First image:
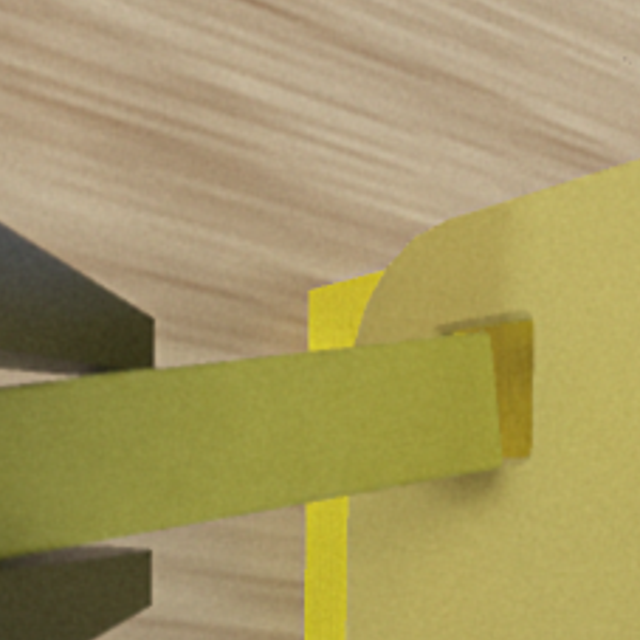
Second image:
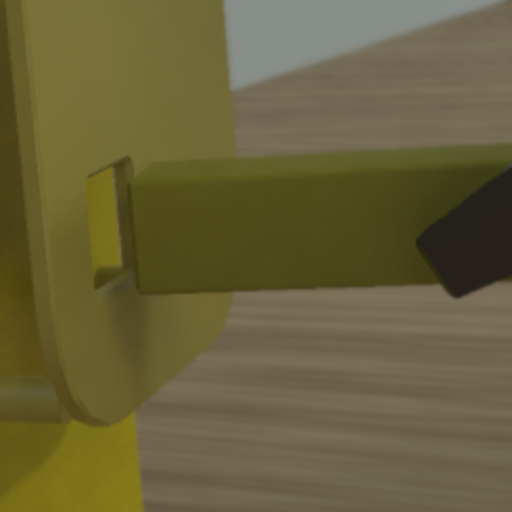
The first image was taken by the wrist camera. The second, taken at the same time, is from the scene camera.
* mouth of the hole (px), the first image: (477, 391)
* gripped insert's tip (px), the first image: (453, 402)
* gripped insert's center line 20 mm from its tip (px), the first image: (276, 428)
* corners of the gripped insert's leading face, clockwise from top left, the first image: (408, 349), (490, 337), (502, 461), (420, 461)
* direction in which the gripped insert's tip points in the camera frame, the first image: [0.91, -0.14, 0.38]
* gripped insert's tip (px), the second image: (142, 227)
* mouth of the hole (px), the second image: (114, 228)
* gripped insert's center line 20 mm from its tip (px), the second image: (324, 219)
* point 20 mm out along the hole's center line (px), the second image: (290, 226)
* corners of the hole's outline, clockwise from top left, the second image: (87, 181), (130, 160), (140, 272), (98, 300)
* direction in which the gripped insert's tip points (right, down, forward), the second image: [-0.97, 0.05, 0.25]
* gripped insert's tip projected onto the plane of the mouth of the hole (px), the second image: (118, 227)
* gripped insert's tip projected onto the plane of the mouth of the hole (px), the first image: (476, 403)
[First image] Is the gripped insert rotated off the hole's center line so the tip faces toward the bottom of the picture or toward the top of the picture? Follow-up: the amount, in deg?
8 deg up
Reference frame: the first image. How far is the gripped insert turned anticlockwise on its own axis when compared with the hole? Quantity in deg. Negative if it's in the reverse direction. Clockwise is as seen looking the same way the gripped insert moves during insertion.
0
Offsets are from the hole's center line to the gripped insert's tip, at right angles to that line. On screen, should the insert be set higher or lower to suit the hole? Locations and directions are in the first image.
higher
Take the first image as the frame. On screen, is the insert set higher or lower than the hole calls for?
lower
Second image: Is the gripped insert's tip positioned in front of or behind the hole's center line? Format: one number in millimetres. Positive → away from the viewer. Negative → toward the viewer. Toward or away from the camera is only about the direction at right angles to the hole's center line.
1.2
